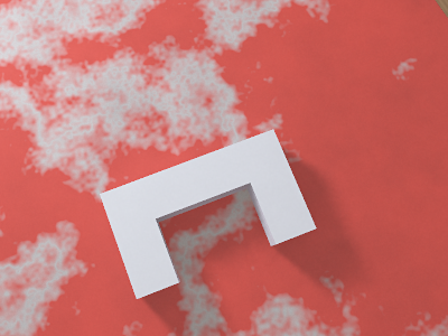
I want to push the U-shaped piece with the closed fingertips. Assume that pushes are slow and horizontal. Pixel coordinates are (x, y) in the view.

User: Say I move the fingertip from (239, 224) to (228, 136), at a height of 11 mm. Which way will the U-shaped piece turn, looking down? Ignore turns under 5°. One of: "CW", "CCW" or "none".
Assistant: CCW
